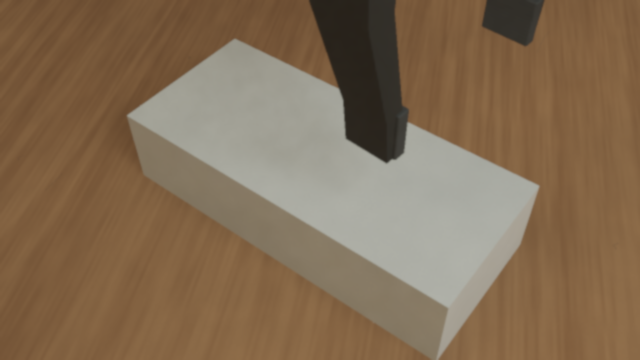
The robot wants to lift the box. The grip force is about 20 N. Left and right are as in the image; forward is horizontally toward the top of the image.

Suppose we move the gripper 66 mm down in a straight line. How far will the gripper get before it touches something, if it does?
About 34 mm
